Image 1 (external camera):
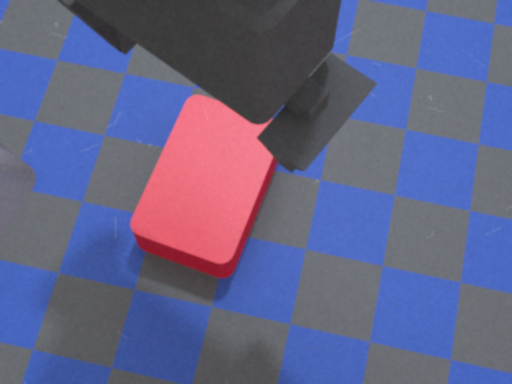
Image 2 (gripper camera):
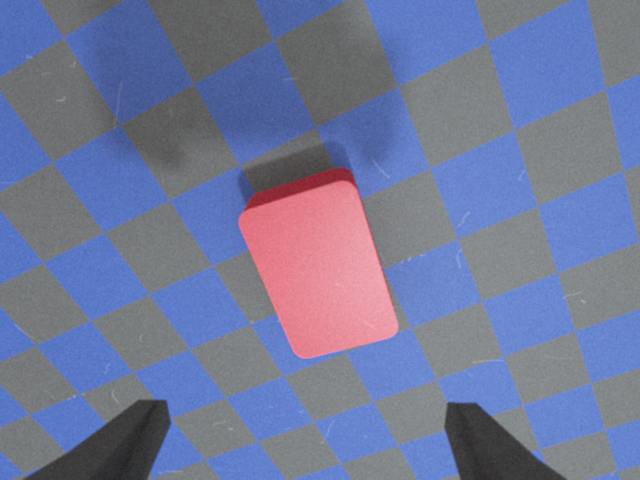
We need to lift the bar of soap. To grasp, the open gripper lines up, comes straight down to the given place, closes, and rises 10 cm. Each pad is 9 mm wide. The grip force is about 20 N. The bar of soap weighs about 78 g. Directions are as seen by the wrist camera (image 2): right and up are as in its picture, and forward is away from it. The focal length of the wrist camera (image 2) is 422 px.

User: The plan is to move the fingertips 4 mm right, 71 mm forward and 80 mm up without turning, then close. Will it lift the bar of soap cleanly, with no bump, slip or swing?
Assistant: No.

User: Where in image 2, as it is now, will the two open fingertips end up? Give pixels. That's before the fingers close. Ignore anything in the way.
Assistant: [234, 168] and [407, 168]

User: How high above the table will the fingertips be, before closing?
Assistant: 4 mm
